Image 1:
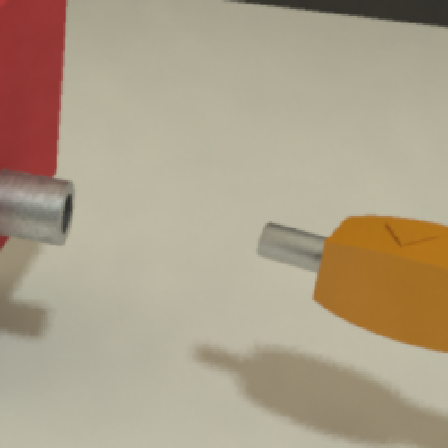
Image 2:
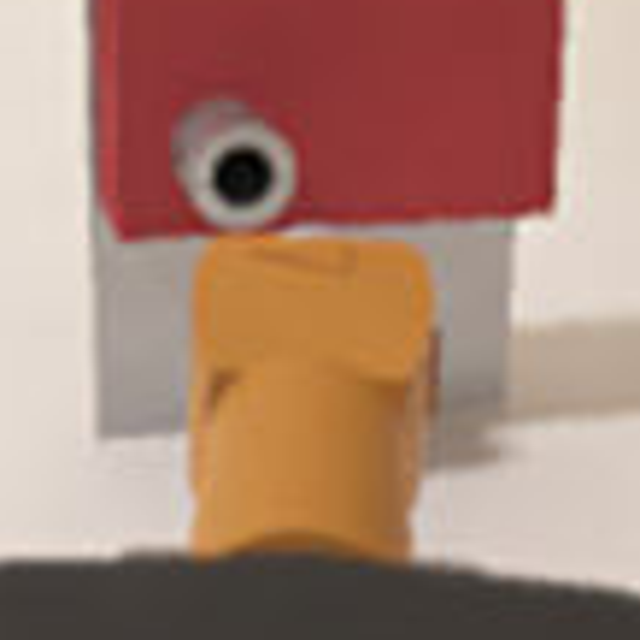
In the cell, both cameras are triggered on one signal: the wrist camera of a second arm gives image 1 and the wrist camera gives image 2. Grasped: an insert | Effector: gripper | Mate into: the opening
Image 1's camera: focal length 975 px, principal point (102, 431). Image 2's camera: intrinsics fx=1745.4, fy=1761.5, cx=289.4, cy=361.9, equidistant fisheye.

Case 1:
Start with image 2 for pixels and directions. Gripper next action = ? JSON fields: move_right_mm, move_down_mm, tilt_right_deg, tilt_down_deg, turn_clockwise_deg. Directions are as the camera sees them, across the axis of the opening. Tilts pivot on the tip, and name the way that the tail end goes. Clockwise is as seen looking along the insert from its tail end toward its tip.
{"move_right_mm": 1.6, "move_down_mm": 3.2, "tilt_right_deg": 15, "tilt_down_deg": 2, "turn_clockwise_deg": 0}
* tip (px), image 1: (263, 239)
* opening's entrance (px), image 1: (66, 213)
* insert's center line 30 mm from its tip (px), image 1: (398, 276)
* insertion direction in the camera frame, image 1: [-0.97, -0.20, 0.13]
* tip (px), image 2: (314, 256)
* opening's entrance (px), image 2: (243, 177)
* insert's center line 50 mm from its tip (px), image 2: (307, 423)
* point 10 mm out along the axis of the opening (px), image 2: (259, 197)
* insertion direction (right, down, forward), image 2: [-0.24, -0.36, 0.90]
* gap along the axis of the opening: 45 mm
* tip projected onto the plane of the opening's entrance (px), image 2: (231, 155)
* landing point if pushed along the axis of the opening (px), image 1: (65, 203)

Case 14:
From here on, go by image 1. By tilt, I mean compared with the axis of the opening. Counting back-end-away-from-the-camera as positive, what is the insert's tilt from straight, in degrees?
-15 degrees
